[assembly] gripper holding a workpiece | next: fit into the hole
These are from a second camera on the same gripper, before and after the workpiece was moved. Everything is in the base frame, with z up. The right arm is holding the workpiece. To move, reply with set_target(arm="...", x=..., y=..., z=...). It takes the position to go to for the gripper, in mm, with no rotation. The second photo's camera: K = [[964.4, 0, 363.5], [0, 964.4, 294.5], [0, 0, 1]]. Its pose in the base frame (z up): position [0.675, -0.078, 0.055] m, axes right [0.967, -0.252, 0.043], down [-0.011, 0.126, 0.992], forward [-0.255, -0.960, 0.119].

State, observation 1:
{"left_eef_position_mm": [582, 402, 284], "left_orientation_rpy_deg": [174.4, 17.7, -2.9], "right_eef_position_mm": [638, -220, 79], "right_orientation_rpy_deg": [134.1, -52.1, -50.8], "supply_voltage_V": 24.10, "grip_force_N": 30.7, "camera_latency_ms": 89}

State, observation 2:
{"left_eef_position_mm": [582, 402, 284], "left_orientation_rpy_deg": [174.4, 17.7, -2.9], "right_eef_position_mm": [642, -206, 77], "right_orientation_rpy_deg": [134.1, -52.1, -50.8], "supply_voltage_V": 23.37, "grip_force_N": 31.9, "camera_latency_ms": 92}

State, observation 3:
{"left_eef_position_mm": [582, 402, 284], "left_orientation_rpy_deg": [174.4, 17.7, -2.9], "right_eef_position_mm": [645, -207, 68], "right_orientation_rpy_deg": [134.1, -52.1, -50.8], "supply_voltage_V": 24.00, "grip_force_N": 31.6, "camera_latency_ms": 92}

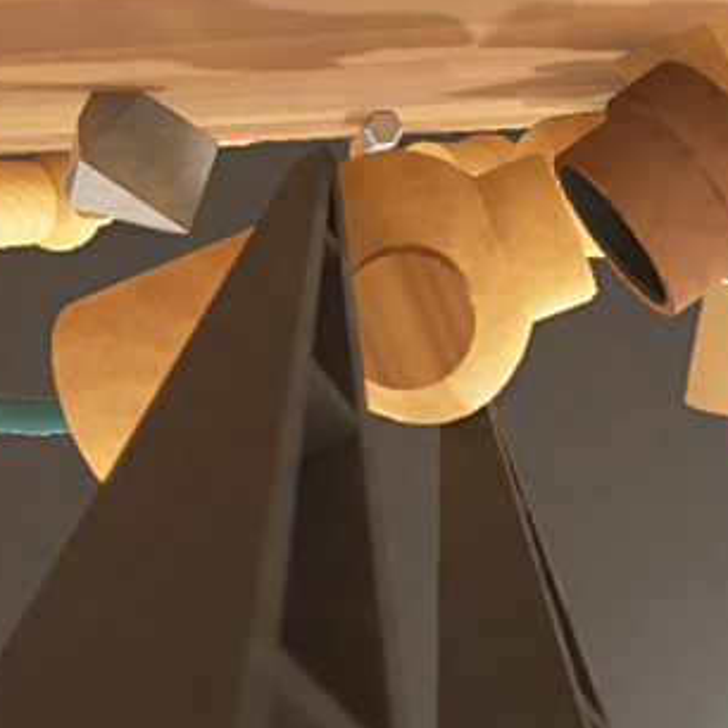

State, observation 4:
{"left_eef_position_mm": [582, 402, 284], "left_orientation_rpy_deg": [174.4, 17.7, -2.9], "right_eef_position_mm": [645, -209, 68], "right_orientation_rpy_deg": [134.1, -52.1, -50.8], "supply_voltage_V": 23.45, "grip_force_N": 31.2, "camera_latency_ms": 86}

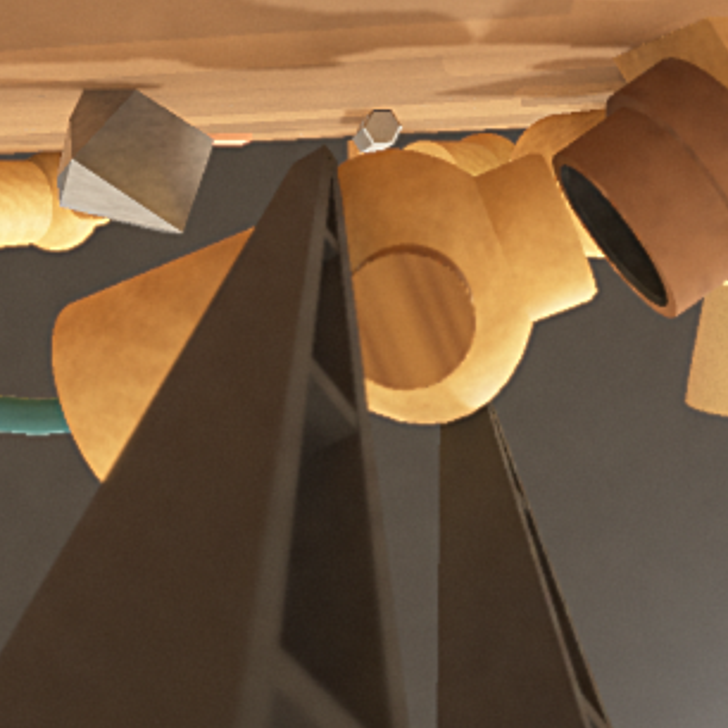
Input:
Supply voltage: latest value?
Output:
23.45 V
